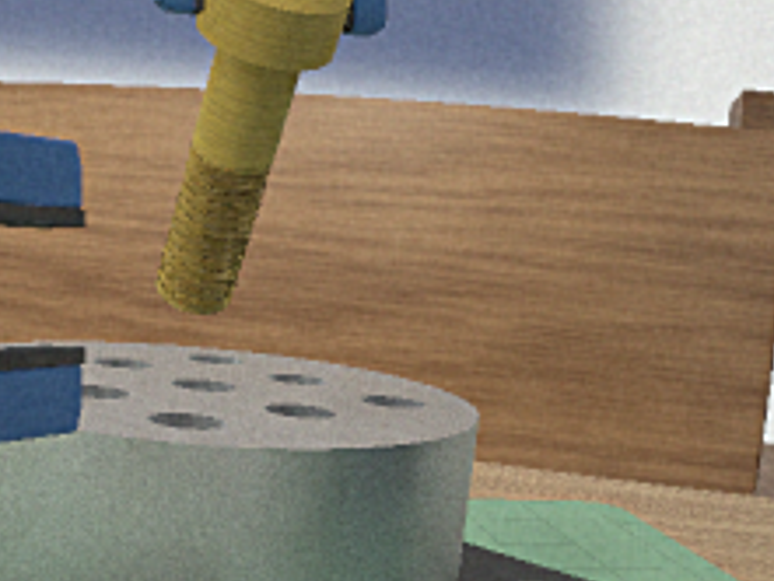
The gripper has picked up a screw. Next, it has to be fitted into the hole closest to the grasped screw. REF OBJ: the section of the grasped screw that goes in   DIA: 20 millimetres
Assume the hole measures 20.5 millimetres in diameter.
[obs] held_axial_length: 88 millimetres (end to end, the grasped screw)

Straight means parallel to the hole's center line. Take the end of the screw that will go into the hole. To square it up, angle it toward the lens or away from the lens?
Toward the lens
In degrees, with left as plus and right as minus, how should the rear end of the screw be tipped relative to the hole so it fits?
+9°
